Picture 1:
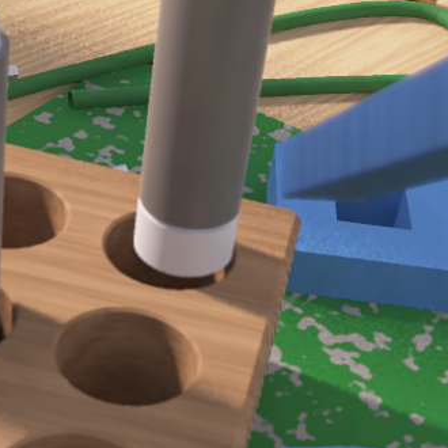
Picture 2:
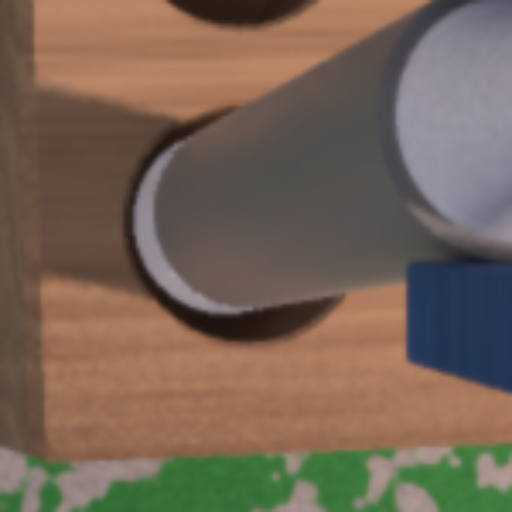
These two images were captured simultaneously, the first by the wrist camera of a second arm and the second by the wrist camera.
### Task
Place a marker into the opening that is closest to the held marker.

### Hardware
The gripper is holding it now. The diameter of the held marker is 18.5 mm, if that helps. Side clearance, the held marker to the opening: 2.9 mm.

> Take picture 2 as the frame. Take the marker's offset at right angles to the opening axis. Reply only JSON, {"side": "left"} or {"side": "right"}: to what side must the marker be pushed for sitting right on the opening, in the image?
{"side": "right"}
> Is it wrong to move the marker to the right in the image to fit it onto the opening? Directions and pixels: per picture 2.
No
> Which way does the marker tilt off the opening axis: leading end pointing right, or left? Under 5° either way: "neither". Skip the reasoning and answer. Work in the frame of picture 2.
neither
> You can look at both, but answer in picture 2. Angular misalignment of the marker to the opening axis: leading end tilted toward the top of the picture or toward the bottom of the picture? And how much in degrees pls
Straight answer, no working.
Down, 1°
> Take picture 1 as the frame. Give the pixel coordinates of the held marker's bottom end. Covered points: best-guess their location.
[182, 250]
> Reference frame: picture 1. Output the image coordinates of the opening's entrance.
[169, 247]
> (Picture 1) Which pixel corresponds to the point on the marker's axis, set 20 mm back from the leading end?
[195, 159]
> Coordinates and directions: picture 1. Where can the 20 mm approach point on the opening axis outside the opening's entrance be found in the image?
[183, 156]
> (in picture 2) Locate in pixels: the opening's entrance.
[246, 223]
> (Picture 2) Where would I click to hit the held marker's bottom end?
[222, 222]
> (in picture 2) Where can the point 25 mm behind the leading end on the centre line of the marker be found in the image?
[281, 201]
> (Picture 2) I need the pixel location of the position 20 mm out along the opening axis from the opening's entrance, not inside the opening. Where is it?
[291, 209]
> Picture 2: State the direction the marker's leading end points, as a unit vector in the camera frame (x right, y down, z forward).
[-0.22, 0.07, 0.97]
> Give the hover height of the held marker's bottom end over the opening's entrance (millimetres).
0 mm
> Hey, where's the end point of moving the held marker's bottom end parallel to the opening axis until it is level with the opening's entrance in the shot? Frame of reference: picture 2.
[221, 222]
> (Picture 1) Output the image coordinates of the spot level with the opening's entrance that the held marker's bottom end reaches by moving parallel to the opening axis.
[182, 251]
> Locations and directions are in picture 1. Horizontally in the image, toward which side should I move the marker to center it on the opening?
The left.
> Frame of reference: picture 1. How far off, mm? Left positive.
-3 mm
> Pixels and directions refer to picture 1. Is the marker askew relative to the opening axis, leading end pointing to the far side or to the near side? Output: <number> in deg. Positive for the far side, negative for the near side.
1
